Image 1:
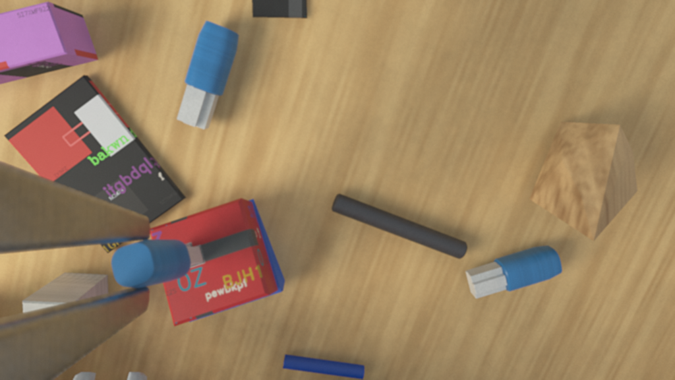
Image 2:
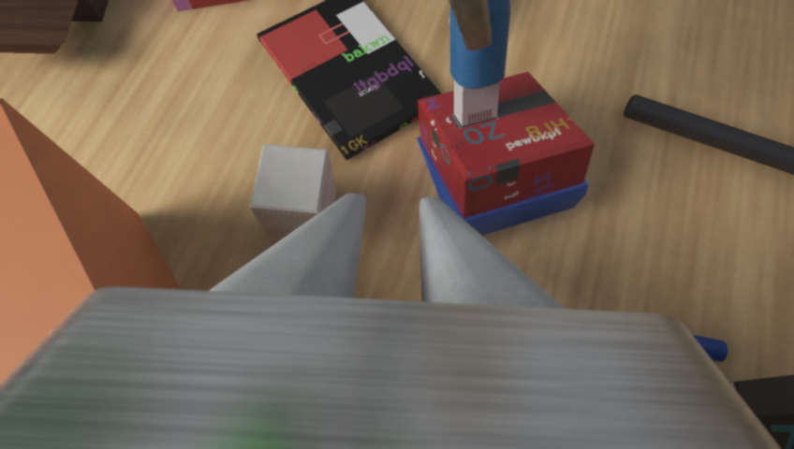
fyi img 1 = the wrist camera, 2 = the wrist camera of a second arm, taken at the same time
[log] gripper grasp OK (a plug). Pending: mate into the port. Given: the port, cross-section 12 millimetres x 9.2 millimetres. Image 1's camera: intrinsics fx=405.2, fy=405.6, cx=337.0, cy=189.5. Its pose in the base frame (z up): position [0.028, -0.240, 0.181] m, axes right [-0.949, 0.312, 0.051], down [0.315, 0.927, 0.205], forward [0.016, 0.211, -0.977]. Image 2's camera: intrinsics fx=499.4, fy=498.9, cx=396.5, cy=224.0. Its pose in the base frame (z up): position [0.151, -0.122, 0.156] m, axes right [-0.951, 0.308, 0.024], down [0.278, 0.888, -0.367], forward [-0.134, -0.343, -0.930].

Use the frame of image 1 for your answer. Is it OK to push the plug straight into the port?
Yes. It's lined up and straight, so guide it straight in.
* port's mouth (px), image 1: (188, 258)
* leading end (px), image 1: (188, 258)
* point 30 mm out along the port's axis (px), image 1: (149, 262)
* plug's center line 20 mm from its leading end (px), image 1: (164, 261)
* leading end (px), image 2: (475, 116)
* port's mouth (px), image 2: (474, 116)
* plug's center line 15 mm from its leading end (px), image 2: (477, 74)
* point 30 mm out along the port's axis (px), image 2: (478, 25)
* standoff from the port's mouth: 0.2 mm
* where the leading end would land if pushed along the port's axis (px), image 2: (475, 116)
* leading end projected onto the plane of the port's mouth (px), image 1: (188, 258)
